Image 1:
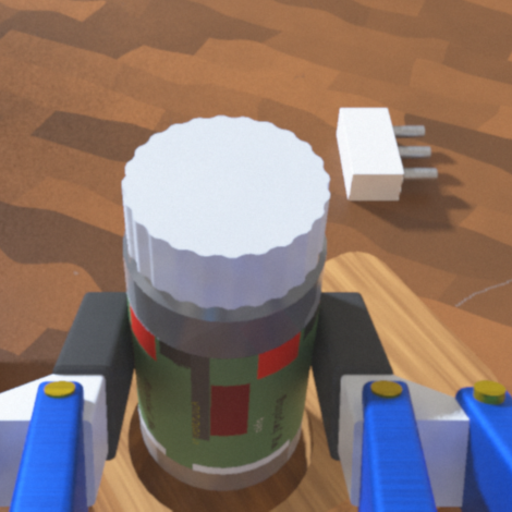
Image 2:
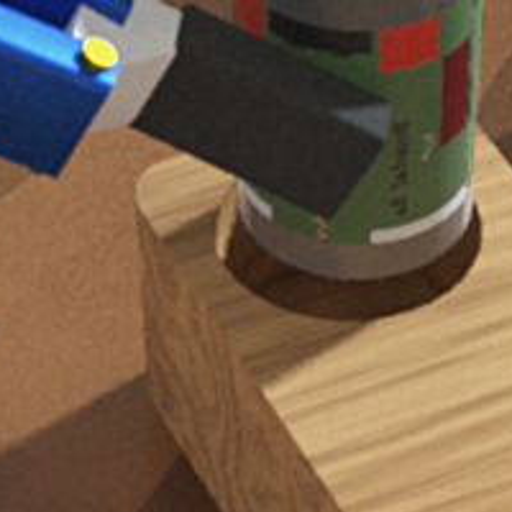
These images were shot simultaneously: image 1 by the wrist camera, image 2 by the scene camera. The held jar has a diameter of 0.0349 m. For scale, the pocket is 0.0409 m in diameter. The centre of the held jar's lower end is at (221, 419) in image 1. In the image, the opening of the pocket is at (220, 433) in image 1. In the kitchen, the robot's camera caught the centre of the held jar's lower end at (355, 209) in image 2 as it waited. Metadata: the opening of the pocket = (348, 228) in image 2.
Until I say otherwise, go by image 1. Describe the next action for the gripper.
It's lined up and straight, so slide it straight in.
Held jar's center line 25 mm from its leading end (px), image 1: (222, 351)
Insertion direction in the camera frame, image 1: [-0.01, 0.73, 0.69]
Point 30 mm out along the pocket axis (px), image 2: (349, 70)
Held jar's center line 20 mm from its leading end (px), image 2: (356, 105)
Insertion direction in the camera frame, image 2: [-0.04, 0.65, 0.76]
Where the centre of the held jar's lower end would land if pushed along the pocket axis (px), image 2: (355, 229)
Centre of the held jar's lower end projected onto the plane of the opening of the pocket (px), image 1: (221, 429)
